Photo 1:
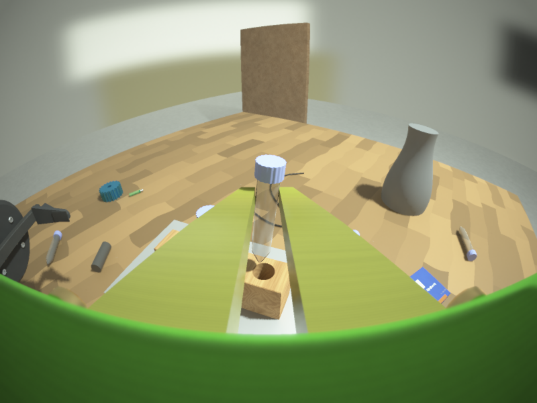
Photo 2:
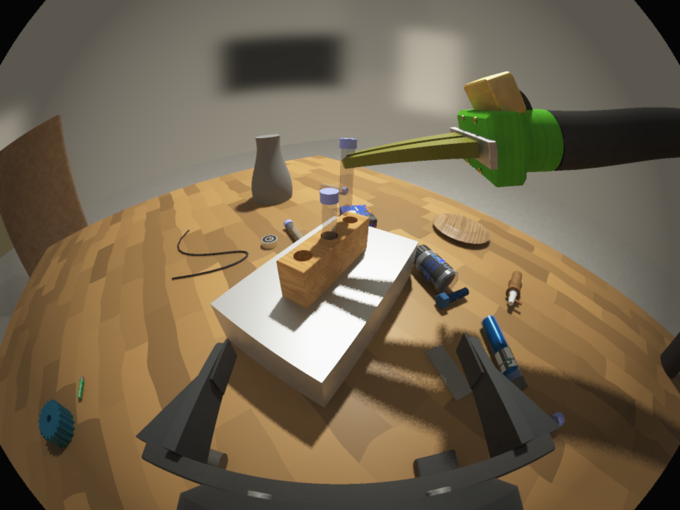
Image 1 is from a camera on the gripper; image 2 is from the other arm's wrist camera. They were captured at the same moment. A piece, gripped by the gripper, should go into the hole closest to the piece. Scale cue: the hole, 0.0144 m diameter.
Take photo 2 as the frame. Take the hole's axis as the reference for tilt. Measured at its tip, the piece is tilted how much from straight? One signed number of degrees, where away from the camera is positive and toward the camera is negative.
-6°
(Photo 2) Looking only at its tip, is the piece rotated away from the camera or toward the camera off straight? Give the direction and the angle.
Toward the camera, 6°
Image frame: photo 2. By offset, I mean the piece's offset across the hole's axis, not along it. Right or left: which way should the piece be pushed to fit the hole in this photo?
It should be pushed to the right.
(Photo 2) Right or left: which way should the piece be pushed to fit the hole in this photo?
It should be pushed to the right.
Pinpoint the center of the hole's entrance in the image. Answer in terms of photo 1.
(263, 271)
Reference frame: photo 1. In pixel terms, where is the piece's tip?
(259, 260)
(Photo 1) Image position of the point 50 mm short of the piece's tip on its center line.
(267, 194)
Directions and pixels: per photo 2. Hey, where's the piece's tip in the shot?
(344, 215)
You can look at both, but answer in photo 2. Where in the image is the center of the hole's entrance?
(350, 219)
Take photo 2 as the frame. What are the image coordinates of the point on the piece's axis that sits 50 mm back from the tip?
(347, 160)
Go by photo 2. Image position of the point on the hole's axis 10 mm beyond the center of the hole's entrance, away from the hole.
(350, 209)
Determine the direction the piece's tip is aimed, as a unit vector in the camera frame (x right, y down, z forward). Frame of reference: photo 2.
[-0.04, 0.87, 0.49]
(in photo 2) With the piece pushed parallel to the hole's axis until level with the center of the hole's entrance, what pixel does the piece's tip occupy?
(344, 220)
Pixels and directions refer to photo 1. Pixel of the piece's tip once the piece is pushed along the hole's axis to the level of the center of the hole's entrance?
(259, 265)
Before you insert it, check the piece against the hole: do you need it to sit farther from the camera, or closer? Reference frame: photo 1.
Closer
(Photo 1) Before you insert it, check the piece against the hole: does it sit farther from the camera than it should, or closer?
Farther
